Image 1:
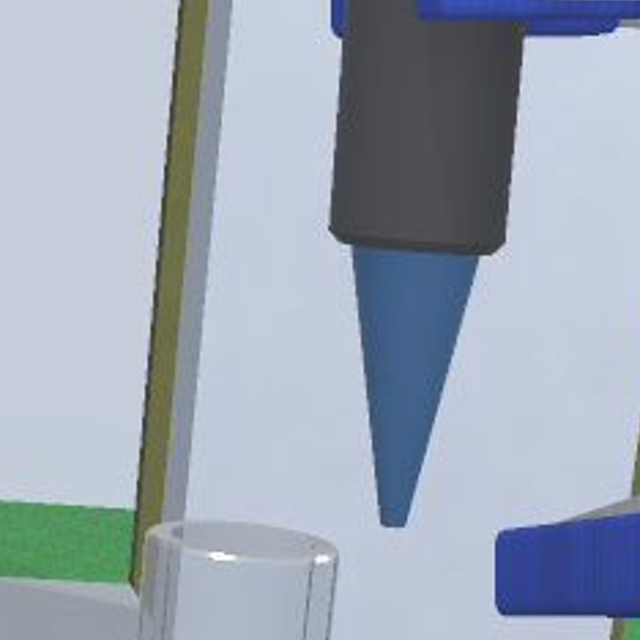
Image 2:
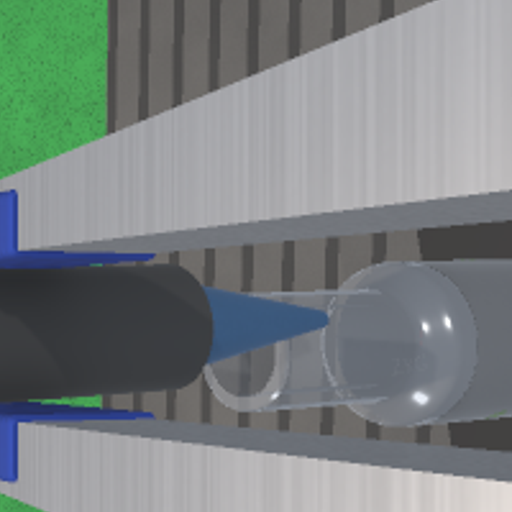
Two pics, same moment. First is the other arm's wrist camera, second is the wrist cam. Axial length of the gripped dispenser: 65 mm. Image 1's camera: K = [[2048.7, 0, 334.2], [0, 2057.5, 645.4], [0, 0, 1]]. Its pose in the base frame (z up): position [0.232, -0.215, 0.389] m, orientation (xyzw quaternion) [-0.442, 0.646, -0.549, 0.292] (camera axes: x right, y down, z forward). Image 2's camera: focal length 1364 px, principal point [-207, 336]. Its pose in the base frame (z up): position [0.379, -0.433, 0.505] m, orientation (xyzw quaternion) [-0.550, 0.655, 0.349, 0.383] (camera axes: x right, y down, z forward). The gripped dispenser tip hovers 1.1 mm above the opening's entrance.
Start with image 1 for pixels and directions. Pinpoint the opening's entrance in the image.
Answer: [243, 538]
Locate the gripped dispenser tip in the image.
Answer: [392, 525]
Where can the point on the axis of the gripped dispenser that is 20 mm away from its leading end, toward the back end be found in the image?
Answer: [411, 306]
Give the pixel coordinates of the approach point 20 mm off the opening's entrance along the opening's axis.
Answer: [266, 309]
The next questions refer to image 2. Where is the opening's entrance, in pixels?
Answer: [241, 353]
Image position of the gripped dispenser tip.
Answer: [322, 319]
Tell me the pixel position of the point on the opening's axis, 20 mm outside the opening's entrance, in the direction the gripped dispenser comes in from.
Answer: [134, 359]
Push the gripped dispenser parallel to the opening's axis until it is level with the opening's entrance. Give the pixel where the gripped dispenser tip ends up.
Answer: [327, 319]
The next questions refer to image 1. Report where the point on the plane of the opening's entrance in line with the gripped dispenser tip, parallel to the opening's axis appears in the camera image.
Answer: [391, 536]
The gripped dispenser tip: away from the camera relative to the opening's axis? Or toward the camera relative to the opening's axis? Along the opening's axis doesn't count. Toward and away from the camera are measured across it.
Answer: away
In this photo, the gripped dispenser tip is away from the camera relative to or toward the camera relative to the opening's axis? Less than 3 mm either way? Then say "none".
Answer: away
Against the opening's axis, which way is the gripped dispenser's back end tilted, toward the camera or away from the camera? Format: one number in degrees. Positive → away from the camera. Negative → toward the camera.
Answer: -1
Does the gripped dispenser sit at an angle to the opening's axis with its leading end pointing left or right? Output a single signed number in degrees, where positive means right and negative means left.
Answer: 2
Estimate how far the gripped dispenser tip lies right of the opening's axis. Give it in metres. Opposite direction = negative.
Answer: 0.0133
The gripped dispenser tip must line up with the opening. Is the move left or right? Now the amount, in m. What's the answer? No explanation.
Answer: 0.0133 m left
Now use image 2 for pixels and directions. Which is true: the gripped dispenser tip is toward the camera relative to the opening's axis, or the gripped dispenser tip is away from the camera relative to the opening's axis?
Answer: toward
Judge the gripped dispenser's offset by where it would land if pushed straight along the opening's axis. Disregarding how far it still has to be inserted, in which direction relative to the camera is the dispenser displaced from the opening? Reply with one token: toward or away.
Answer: toward
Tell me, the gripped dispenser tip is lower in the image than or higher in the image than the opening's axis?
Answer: higher
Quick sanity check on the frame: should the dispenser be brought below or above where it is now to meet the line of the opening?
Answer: Below
